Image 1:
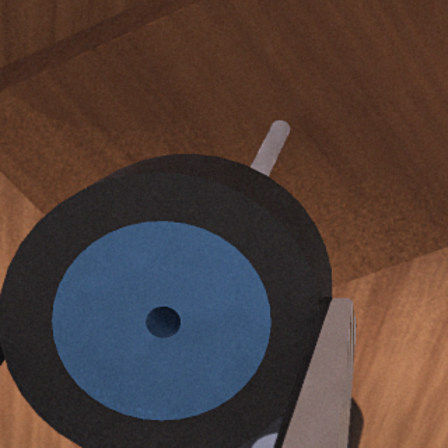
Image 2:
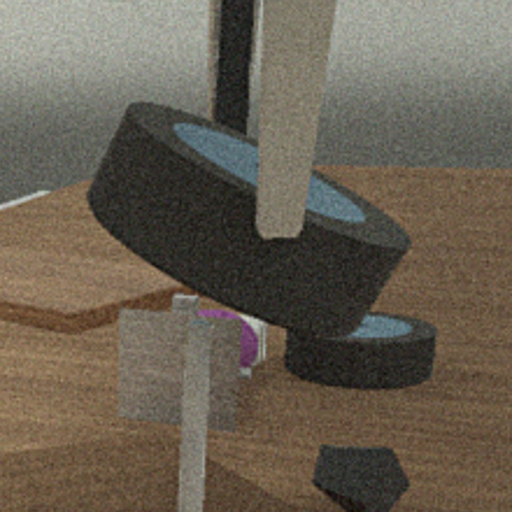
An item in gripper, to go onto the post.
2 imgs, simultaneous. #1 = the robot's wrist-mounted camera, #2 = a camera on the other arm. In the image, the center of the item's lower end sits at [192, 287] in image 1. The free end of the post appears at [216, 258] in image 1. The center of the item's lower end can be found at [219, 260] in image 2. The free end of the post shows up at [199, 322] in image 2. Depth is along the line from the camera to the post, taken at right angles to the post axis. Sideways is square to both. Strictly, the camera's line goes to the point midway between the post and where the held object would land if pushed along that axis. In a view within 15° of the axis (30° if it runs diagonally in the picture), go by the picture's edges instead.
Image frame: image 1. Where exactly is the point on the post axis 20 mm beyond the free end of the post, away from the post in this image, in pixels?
[173, 345]

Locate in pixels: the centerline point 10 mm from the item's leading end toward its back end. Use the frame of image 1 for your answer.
[173, 309]

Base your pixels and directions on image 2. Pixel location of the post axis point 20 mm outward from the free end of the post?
[206, 192]

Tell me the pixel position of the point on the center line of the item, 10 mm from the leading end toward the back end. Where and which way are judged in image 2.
[251, 201]

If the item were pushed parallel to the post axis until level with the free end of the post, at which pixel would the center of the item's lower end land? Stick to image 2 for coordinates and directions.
[216, 322]

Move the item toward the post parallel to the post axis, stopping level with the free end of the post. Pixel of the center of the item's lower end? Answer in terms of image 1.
[212, 248]

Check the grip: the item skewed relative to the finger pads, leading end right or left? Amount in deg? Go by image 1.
left, 8°

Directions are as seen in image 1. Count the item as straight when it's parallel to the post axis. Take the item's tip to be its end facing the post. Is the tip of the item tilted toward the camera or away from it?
away

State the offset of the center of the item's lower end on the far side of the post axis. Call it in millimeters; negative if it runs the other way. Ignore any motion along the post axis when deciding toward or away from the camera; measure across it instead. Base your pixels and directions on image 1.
-2.1
